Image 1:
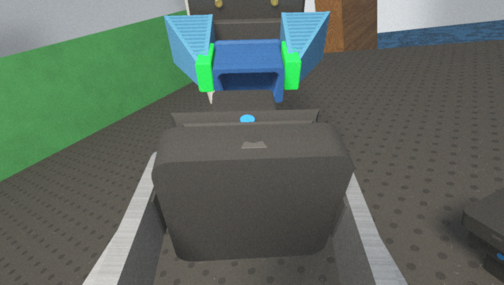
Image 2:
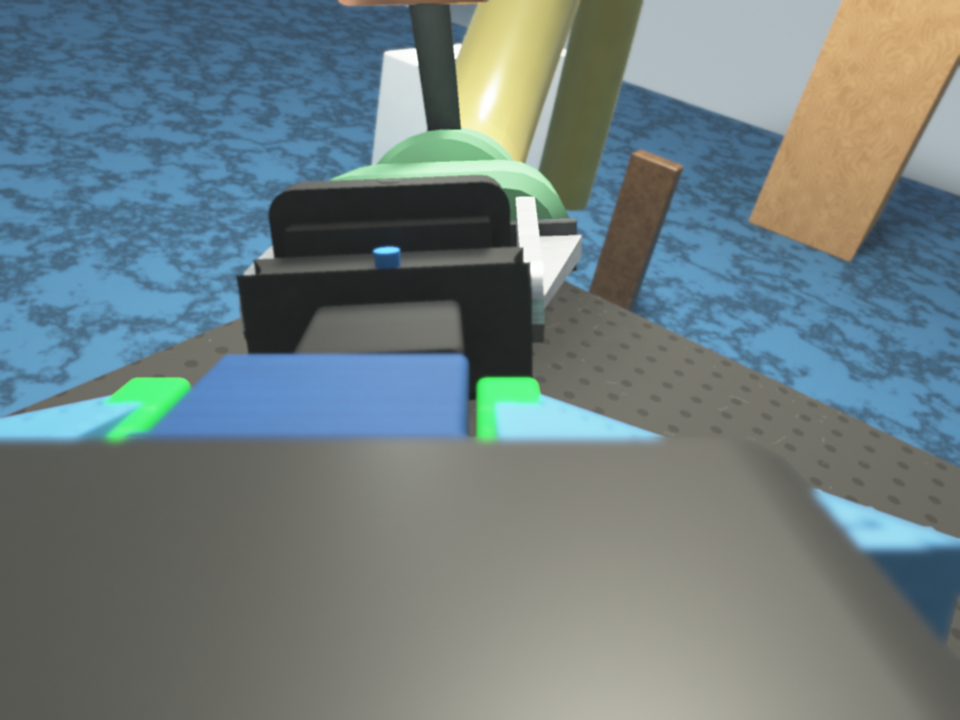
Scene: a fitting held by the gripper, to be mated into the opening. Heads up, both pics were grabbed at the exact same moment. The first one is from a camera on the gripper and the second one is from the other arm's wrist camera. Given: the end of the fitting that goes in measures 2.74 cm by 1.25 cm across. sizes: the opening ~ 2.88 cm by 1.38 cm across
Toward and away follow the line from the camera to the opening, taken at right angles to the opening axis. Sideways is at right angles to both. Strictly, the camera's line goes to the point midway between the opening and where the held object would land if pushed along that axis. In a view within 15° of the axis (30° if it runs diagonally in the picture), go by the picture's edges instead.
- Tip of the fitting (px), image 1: (242, 101)
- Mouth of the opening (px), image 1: (248, 86)
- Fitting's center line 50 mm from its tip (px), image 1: (250, 183)
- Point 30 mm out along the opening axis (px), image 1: (249, 124)
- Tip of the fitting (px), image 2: (380, 387)
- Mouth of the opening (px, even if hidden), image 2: (347, 419)
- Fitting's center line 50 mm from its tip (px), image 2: (396, 300)
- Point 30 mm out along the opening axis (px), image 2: (375, 352)
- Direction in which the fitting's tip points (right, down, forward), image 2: [0.05, 0.35, -0.94]
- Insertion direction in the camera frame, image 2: [0.00, 0.33, -0.94]
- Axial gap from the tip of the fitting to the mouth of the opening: 13 mm
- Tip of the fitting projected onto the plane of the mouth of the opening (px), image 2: (368, 418)
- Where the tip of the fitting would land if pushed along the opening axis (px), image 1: (242, 86)
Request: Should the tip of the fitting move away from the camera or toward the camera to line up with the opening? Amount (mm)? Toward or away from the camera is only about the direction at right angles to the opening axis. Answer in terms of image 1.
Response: 0 mm
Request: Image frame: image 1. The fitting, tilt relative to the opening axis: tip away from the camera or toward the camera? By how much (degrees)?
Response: Away, 1.3°
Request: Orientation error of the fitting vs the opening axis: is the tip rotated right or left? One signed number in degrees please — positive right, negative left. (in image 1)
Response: -2.9
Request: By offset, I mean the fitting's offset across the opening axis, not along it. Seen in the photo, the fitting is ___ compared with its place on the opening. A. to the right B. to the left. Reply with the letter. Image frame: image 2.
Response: A
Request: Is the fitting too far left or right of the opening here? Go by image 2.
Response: right
